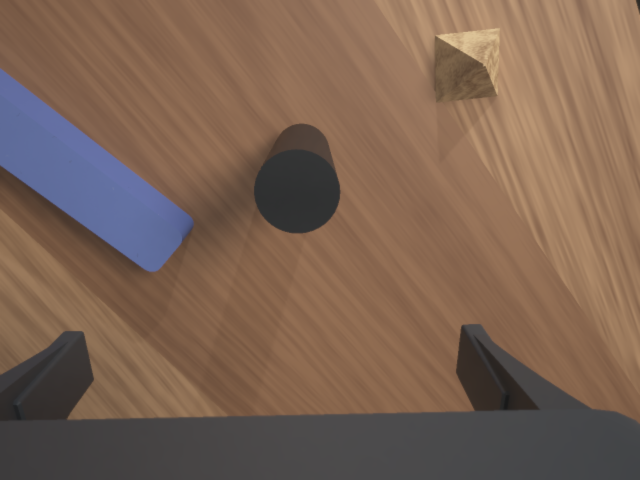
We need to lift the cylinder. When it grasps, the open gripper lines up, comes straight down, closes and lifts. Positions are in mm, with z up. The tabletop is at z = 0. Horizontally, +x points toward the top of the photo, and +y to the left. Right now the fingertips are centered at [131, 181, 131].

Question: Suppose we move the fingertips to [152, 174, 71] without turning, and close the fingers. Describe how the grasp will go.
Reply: It's held firmly, and lifts cleanly.
